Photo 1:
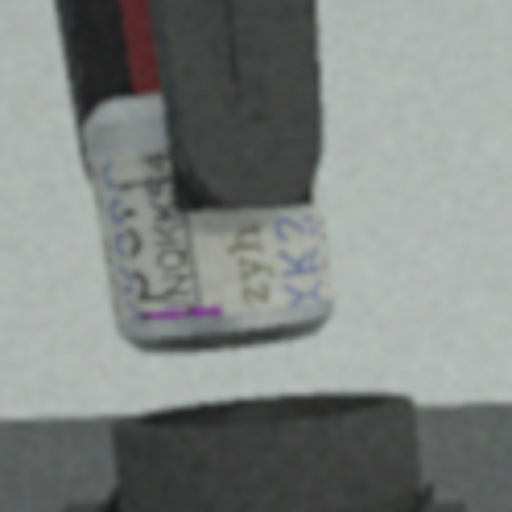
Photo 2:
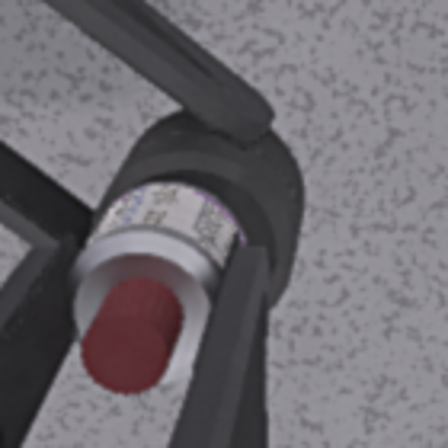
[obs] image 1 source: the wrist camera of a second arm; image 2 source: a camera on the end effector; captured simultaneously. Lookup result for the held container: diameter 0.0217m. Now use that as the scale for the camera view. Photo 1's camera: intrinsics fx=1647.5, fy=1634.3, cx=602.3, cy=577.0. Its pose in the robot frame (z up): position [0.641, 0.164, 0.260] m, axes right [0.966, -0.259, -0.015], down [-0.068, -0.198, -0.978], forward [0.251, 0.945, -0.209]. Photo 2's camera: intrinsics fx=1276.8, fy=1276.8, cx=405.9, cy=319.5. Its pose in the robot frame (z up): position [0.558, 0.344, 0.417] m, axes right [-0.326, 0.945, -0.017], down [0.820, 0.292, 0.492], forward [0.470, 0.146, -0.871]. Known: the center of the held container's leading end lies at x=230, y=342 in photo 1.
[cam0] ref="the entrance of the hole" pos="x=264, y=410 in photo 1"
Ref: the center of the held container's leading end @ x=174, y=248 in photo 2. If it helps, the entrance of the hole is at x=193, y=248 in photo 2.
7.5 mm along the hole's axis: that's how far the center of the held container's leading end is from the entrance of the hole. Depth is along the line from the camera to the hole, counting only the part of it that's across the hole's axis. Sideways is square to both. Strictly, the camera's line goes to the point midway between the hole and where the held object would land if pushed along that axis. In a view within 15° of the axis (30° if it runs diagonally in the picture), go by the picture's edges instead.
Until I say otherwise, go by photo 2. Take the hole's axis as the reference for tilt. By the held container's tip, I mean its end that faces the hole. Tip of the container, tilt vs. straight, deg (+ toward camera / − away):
-2°

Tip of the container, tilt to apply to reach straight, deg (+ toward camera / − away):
2°

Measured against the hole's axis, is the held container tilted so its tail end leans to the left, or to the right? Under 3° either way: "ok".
ok

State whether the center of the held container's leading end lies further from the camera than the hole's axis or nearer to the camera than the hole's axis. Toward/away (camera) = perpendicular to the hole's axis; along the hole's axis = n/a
nearer

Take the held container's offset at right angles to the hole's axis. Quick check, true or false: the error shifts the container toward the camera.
True
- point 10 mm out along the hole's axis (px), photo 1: x=253, y=314
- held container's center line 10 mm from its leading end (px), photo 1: x=215, y=243
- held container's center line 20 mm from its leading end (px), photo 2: x=149, y=302
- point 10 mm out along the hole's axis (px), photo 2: x=183, y=275
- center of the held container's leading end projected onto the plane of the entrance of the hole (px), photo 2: x=182, y=228
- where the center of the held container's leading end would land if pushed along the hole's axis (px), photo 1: x=239, y=415
